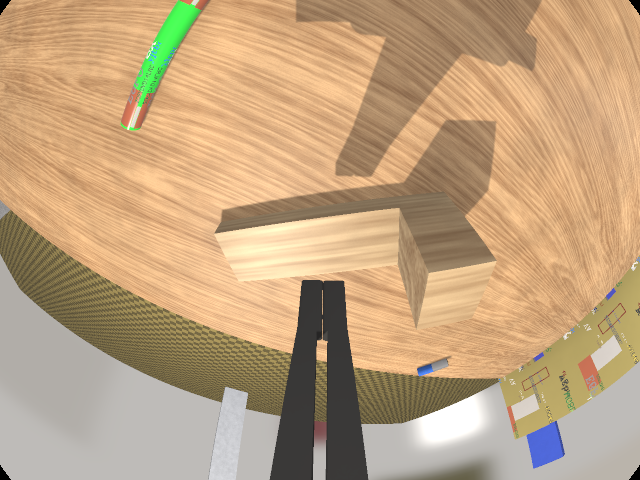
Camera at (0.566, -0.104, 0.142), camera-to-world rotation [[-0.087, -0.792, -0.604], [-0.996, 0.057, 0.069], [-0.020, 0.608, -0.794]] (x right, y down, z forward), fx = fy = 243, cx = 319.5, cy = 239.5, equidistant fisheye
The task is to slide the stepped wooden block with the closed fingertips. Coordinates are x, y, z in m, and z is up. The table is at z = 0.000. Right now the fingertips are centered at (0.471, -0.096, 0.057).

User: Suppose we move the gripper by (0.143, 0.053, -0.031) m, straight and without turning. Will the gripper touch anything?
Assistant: No

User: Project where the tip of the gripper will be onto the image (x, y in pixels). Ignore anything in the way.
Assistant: (187, 17)

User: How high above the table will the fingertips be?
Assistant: 0.026 m
